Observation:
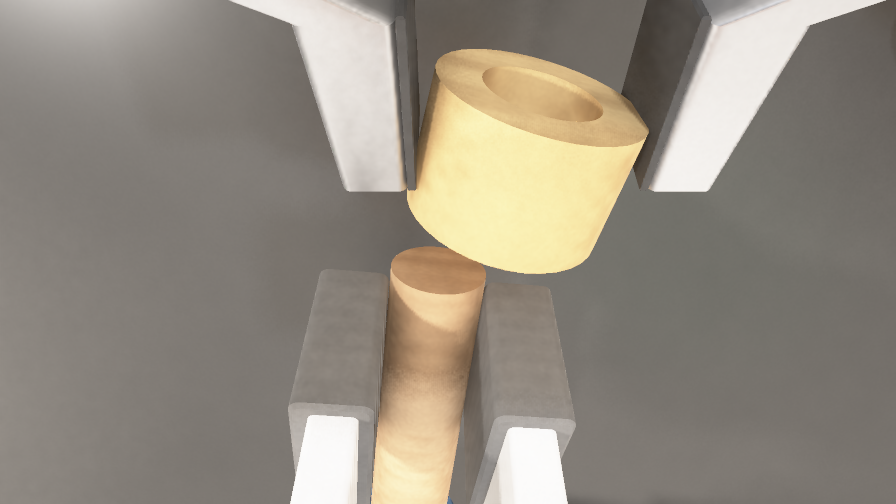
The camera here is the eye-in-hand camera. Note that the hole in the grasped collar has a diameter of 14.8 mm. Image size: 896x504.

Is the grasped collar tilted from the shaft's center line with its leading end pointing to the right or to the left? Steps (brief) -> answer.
Leading end at (500, 212)
10 mm back along its center line: (523, 146)
If it were straight, that would be at (513, 140)
The difference has a component of 10.6 px to the right
At about 8.0 px/mm, that's 10.6 / 8.0 = 1.3 mm
Its rear end leans asin(1.3 / 10) = 7° that way, so its leading end points to the left
Final answer: Left
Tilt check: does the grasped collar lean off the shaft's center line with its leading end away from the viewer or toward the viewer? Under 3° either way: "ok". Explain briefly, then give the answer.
If it were straight, the grasped collar would be seen about 67° from end-on
It's seen about 60° from end-on
Its rear end leans 67 - 60 = 7° toward the viewer, so its leading end points away from the viewer
Final answer: Away
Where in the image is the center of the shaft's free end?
(438, 268)
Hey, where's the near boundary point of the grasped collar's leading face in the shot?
(494, 269)
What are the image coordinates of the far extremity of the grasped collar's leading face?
(505, 169)
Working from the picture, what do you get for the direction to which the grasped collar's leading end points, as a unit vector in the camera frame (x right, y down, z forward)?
[-0.23, 0.78, 0.58]
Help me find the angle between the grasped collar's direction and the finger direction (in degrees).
20
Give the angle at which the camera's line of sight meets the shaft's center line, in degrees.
61
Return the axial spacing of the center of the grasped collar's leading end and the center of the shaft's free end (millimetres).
9.6
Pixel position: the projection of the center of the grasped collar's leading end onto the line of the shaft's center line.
(446, 206)
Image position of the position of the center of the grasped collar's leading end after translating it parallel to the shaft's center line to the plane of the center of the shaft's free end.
(490, 273)
